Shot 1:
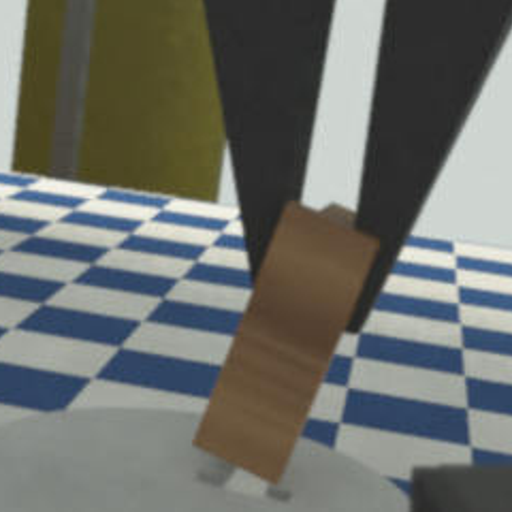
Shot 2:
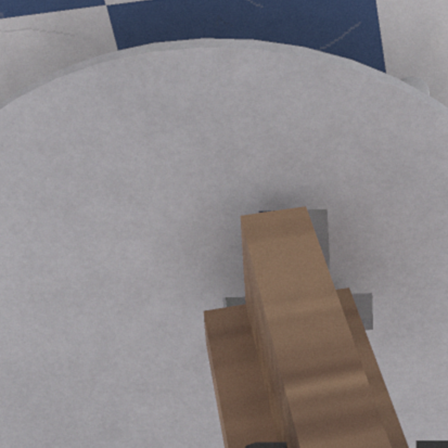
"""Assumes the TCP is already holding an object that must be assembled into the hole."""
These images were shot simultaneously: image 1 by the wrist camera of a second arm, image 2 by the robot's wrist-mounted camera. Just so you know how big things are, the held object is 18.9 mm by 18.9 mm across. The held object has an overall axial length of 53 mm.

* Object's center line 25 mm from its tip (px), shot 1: [289, 344]
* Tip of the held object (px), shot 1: [245, 451]

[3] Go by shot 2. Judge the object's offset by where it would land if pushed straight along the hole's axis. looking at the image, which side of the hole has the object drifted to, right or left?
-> left

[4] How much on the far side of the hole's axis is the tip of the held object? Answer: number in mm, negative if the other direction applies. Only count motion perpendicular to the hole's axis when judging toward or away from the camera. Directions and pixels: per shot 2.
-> -2.8

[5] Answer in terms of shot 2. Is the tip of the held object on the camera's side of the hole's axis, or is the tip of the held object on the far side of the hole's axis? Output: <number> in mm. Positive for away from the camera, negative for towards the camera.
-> -2.8
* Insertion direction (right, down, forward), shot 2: [-0.01, -0.43, 0.90]
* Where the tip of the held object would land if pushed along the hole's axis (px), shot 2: [277, 254]
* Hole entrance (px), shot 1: [249, 476]

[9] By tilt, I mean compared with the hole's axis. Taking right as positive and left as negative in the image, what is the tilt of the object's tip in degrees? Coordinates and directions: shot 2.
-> -13.1°
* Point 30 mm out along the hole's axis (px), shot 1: [270, 336]
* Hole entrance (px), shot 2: [295, 272]
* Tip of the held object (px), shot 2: [276, 273]
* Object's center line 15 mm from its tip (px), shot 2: [299, 353]
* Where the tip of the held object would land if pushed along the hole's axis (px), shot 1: [242, 468]
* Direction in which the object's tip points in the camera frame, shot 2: [-0.23, -0.42, 0.88]

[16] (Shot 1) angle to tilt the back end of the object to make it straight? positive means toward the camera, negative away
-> -2.8°
